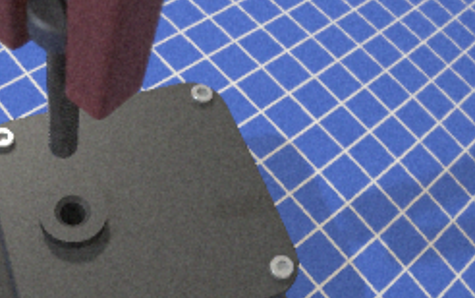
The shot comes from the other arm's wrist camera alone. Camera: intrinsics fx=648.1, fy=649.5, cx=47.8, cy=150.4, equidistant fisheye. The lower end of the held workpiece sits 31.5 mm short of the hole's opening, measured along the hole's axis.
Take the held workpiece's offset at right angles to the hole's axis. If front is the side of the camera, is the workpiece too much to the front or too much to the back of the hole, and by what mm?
Too much to the front, 4 mm.
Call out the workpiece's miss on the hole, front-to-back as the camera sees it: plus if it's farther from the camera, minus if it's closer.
-4 mm
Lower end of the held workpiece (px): (63, 146)
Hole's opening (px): (72, 211)
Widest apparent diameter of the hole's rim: 26 px
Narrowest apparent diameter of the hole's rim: 23 px
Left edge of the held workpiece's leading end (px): (48, 146)
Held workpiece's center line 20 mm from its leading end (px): (63, 68)
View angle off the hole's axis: 27 degrees
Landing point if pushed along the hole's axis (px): (62, 228)
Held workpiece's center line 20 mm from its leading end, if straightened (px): (63, 68)
